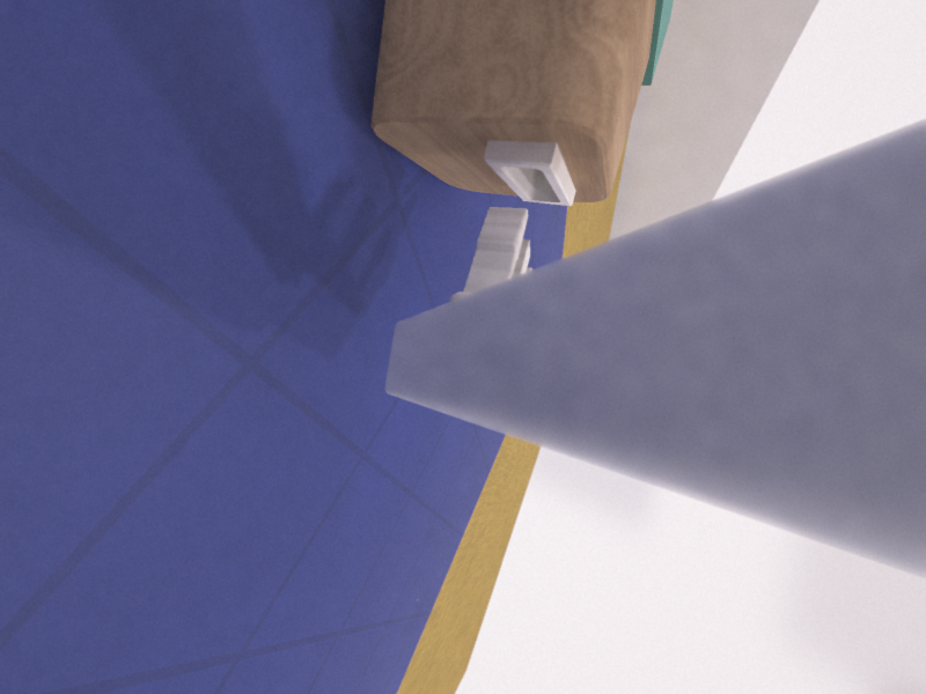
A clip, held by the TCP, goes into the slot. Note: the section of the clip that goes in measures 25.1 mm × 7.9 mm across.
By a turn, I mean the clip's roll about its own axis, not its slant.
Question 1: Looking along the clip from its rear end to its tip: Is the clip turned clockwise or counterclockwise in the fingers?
clockwise
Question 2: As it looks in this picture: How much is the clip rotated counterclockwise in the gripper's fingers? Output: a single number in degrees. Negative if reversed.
-34
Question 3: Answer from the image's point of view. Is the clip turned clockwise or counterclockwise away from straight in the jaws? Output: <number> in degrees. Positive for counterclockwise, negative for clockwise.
-34
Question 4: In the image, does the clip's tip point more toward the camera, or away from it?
away
